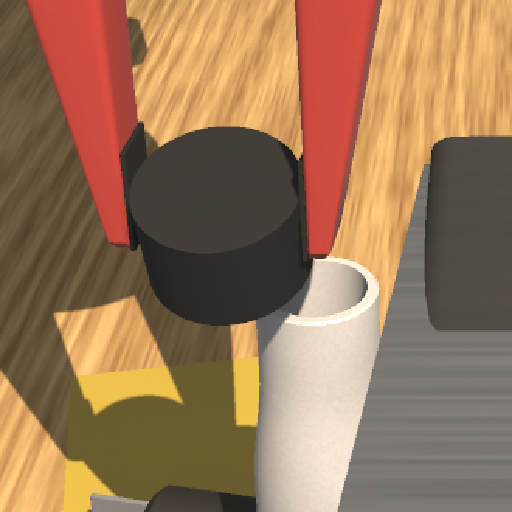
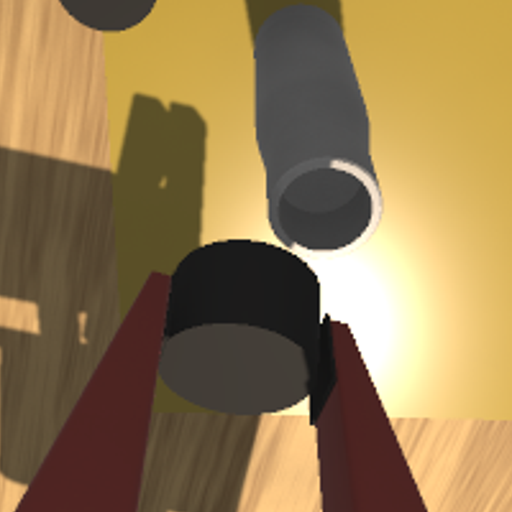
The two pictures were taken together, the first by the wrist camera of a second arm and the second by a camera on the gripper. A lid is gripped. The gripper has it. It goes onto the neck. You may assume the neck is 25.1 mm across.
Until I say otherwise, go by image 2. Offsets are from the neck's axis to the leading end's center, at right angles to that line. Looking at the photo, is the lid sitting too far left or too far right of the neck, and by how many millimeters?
Too far left, 17.8 mm

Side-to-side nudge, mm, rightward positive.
17.8 mm

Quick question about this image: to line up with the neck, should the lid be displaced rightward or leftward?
It should be displaced rightward.

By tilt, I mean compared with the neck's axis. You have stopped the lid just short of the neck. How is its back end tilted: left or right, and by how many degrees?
Left, 6.9°

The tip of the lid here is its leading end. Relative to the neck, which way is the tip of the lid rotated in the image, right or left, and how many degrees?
Right, 6.9 degrees

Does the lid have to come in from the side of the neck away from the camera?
Yes

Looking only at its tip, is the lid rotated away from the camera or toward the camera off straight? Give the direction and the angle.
Toward the camera, 16.8°

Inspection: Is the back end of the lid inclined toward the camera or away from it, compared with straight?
The back end is inclined 16.8° away from the camera.
